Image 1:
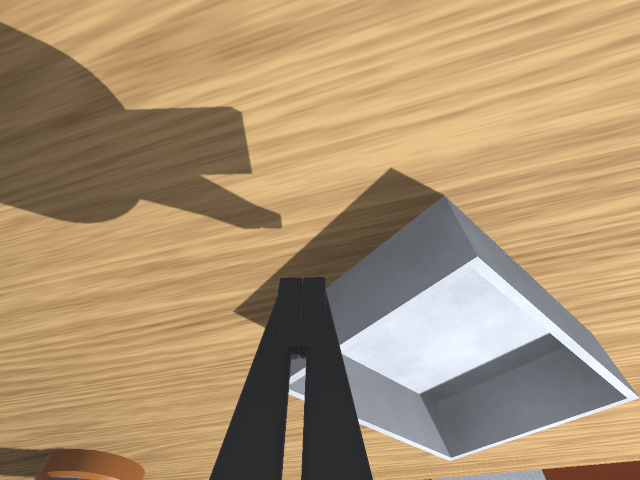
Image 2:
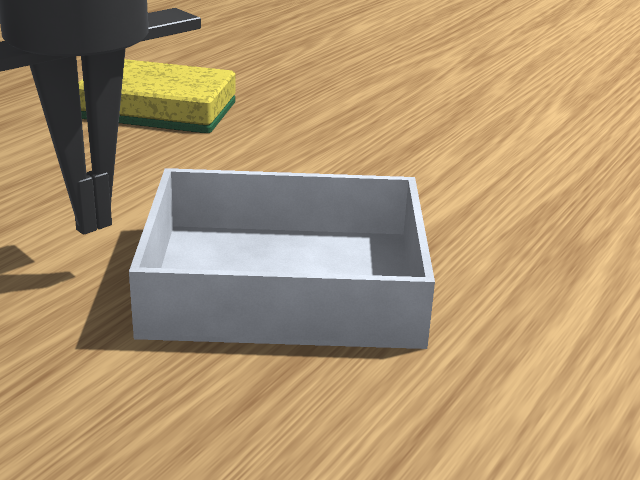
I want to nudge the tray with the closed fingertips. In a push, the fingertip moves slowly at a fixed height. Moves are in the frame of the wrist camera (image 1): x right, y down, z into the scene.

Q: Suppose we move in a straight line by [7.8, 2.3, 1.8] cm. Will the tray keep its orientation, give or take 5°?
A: No.

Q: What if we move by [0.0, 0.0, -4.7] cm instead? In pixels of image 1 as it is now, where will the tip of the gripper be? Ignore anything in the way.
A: [293, 308]
